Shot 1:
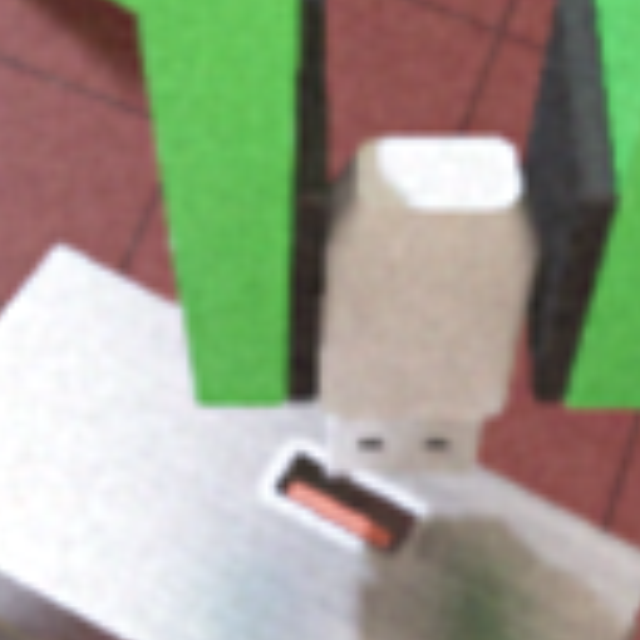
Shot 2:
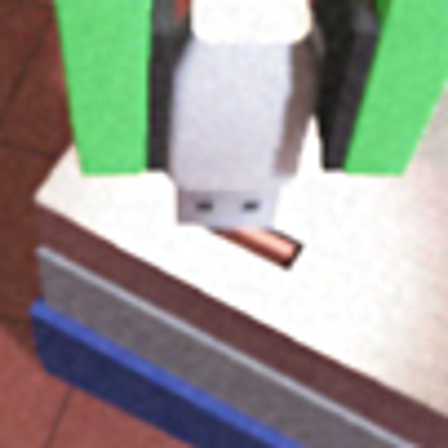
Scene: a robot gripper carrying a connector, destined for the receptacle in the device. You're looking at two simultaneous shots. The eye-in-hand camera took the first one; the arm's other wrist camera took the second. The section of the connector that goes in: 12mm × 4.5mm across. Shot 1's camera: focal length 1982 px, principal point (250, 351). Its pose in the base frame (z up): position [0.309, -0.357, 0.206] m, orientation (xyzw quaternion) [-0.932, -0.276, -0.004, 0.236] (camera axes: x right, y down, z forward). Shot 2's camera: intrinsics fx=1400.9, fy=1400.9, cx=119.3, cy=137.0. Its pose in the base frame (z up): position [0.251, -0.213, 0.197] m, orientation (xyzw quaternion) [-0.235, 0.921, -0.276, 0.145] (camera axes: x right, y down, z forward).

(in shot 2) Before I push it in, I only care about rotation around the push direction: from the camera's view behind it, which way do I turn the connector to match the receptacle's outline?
Clockwise
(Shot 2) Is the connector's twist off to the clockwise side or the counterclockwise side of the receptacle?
counterclockwise
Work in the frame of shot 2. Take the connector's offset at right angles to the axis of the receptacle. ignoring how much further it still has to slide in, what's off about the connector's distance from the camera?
it's too close
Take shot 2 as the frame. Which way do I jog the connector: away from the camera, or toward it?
away
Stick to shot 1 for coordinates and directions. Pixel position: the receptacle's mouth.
(344, 502)
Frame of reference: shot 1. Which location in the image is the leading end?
(398, 452)
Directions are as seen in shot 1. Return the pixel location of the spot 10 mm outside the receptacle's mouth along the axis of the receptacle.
(352, 448)
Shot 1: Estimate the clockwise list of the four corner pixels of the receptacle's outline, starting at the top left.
(296, 447), (422, 514), (394, 559), (267, 490)
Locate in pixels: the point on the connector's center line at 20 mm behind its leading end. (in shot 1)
(415, 325)
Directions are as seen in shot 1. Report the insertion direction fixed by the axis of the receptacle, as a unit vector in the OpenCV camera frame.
[-0.02, 0.50, 0.86]
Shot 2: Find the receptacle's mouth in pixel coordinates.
(253, 236)
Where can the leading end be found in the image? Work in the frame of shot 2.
(224, 212)
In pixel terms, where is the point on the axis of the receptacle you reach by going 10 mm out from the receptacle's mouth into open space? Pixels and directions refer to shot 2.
(259, 196)
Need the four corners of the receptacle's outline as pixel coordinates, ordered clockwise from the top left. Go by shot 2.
(218, 198), (308, 243), (289, 275), (199, 228)
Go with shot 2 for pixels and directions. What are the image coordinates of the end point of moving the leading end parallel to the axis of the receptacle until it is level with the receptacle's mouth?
(221, 242)
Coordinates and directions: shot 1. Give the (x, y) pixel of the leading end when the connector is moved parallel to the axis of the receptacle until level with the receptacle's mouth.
(390, 493)
